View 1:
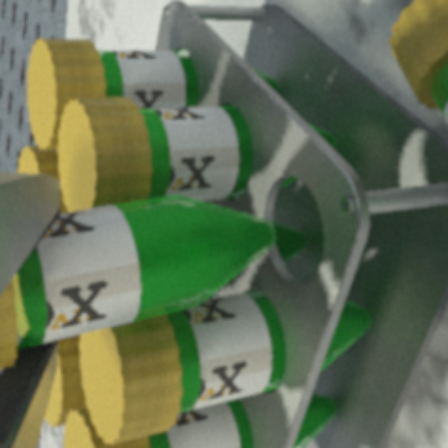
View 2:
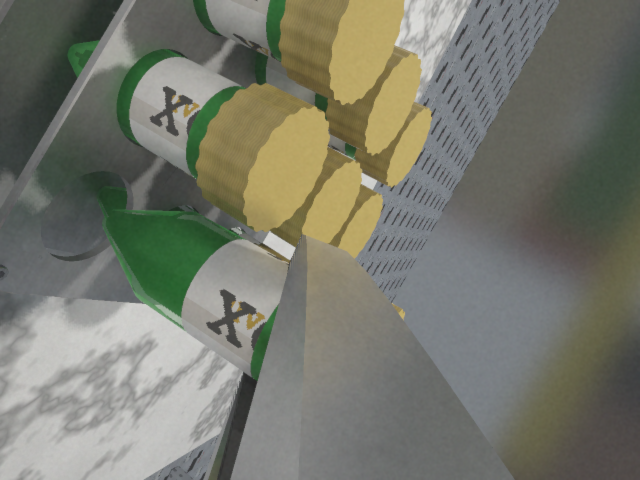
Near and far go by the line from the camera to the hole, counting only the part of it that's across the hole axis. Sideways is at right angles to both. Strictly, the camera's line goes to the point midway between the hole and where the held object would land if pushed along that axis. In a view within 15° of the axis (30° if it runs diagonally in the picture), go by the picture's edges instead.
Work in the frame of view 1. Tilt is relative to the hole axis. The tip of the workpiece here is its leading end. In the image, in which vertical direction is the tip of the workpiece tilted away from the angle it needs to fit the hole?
Up
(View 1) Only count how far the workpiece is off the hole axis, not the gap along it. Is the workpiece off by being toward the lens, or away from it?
Away from the lens, 3.3 mm.
